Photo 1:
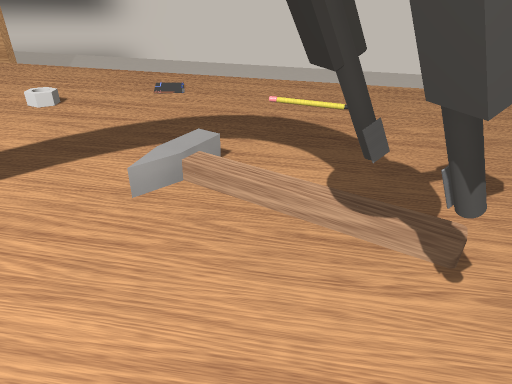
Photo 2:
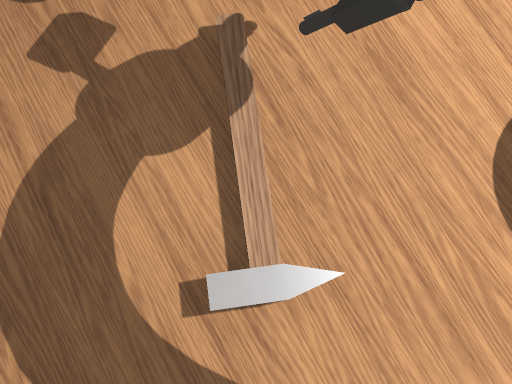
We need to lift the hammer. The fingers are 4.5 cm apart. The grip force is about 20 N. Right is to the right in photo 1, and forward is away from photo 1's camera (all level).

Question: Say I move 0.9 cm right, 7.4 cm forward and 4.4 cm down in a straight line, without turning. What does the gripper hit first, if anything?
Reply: Nothing
